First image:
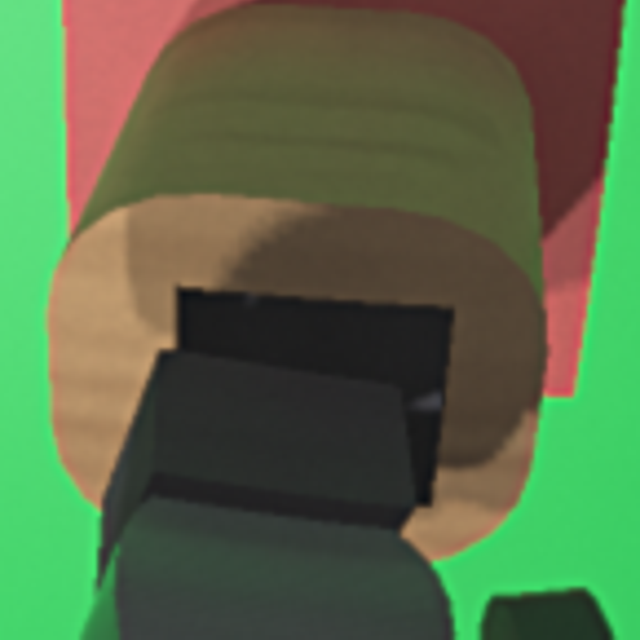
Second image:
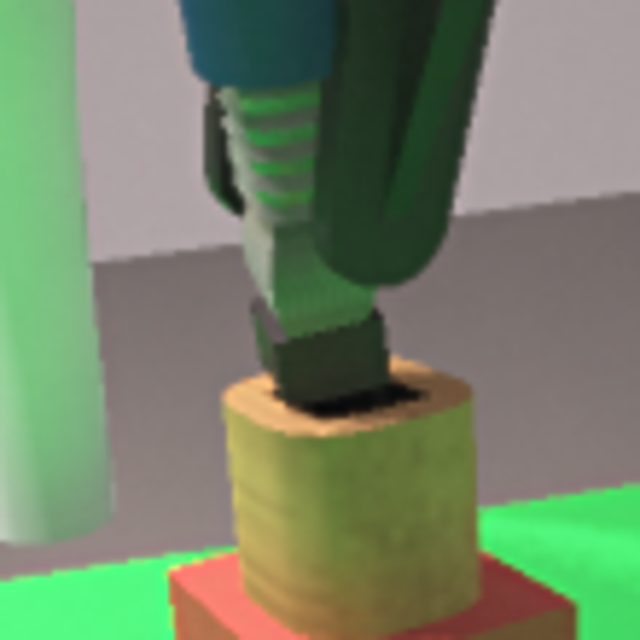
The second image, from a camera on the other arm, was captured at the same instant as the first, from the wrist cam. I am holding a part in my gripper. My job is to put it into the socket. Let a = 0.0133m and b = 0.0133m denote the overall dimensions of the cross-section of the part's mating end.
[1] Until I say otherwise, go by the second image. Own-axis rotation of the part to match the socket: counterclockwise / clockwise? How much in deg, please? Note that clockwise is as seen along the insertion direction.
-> counterclockwise, 15°

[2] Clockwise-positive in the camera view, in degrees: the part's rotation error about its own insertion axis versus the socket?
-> 15°

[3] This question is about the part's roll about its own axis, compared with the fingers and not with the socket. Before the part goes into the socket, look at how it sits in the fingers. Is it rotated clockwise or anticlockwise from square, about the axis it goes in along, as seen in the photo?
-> It's rotated clockwise from square.

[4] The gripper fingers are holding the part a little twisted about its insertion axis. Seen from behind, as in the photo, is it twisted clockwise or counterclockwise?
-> Clockwise
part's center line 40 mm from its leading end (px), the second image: (274, 54)
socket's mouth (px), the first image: (308, 404)

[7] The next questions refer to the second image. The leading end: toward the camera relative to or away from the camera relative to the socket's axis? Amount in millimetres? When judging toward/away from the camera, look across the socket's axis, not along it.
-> away, 2 mm

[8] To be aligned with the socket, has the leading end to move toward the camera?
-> yes
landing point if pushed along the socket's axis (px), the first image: (251, 415)
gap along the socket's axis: 2 mm
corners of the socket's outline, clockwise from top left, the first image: (174, 285), (455, 306), (432, 508), (174, 486)

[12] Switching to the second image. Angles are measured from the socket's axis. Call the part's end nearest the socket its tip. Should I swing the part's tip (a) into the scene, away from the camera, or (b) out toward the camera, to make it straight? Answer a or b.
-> b
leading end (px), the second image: (324, 373)
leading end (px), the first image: (246, 440)
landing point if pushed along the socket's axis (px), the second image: (325, 391)
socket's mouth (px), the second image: (347, 394)

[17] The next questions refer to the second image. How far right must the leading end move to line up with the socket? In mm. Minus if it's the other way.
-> 3

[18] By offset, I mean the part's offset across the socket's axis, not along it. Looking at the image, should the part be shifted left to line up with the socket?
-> No
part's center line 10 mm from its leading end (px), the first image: (249, 581)
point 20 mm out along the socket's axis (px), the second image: (336, 232)

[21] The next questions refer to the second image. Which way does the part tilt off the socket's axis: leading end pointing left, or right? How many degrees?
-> right, 4°

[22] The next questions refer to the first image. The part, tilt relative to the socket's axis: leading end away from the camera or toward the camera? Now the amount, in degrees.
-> toward, 8°

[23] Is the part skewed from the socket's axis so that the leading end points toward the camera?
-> yes

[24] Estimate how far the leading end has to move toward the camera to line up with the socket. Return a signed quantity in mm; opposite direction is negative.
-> 2

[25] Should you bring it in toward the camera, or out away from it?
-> In toward the camera
